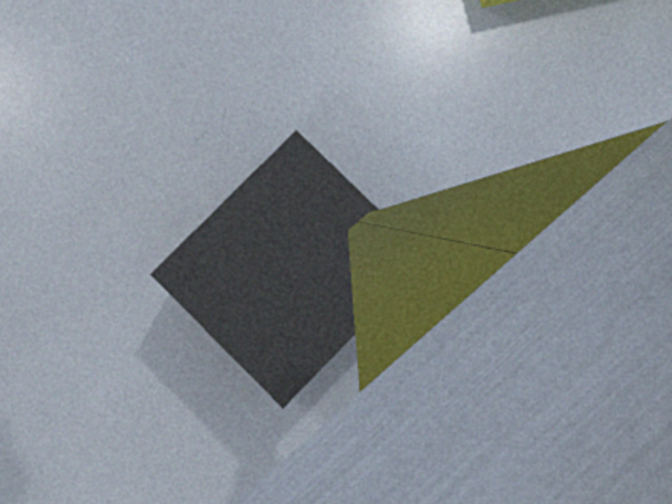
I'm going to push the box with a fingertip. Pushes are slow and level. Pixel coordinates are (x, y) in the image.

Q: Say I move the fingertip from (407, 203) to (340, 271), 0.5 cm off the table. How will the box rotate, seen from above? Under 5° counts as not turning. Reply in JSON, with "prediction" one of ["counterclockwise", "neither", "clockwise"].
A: {"prediction": "clockwise"}
